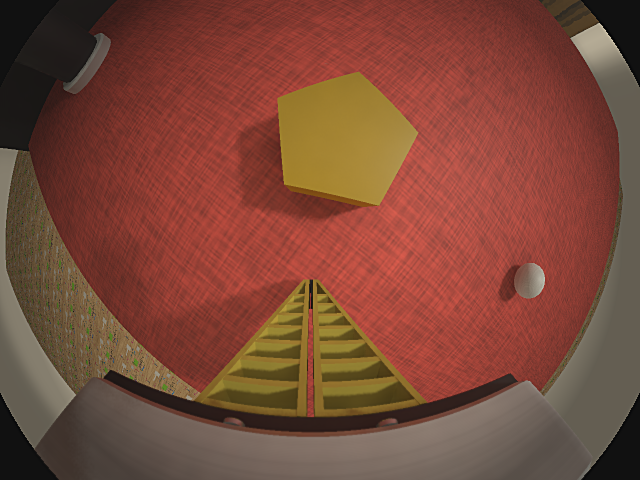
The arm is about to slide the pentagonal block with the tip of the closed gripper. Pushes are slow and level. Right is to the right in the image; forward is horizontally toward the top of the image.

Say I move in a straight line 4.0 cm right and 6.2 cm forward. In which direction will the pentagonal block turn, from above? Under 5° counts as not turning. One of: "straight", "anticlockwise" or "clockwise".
anticlockwise

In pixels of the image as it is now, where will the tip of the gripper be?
(377, 183)

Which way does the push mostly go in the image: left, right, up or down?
up
